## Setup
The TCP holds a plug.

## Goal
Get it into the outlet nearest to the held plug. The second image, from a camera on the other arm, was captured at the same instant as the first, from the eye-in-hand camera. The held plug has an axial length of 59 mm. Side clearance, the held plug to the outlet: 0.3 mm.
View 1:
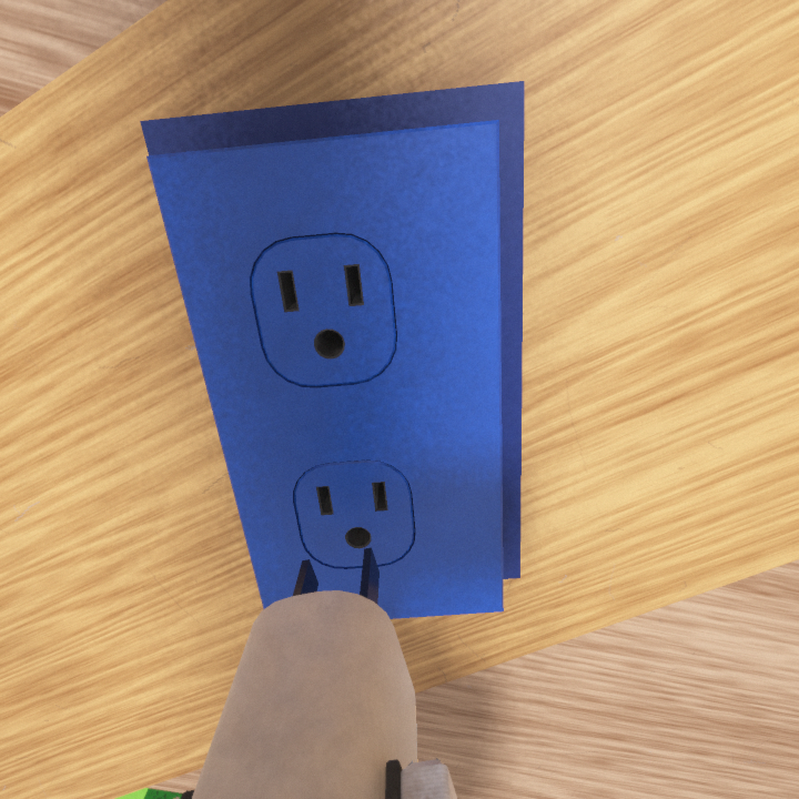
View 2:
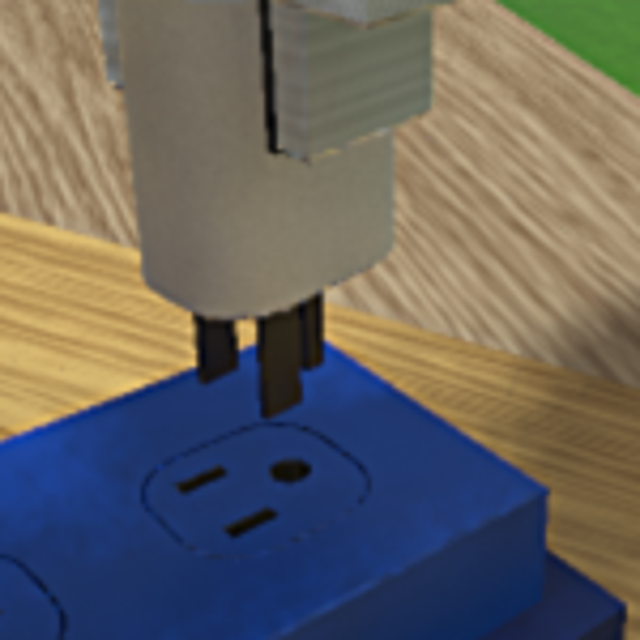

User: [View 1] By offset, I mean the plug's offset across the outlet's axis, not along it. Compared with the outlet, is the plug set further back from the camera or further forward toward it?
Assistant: Further back

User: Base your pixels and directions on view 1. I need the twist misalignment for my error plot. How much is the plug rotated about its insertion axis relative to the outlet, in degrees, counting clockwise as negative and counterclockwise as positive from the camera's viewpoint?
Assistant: 8°

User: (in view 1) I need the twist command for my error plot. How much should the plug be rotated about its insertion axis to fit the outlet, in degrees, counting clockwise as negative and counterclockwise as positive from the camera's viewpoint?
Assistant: -8°

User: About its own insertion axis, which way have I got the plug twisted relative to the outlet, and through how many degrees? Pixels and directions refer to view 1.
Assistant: Counterclockwise, through 8 degrees.
